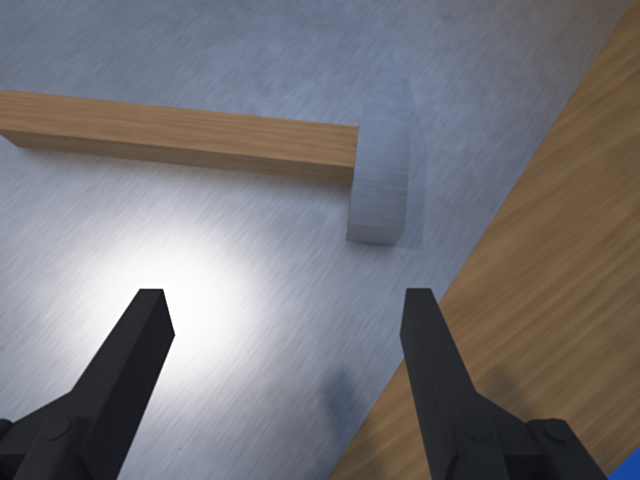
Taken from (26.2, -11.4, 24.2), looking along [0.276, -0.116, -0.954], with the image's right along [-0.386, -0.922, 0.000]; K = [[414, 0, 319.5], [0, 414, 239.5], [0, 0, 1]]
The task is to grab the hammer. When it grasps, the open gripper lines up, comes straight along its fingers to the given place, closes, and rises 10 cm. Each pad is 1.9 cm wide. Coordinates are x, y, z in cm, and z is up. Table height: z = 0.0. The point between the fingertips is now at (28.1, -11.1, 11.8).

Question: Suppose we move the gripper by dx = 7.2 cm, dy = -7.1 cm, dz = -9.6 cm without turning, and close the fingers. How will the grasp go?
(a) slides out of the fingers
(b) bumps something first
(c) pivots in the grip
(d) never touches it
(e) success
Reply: e

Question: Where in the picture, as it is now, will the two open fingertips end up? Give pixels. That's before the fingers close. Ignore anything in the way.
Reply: (308, 172) and (426, 172)

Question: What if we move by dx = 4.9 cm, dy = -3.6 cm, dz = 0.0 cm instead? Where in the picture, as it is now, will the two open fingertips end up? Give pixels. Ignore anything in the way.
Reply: (230, 137) and (433, 137)

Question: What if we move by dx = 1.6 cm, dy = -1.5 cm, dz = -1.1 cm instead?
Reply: (212, 255) and (416, 256)

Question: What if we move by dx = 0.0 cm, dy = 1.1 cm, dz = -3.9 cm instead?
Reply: (177, 337) and (356, 338)

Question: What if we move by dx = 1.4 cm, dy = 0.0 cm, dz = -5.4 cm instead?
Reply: (204, 298) and (363, 298)

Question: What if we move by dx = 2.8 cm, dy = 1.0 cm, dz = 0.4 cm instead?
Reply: (108, 238) and (334, 238)

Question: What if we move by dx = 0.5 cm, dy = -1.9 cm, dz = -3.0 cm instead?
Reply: (242, 292) and (427, 292)

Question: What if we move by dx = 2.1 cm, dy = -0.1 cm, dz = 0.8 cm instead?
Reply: (141, 242) and (378, 242)

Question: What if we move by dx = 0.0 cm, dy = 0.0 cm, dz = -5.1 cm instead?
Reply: (212, 329) and (379, 329)
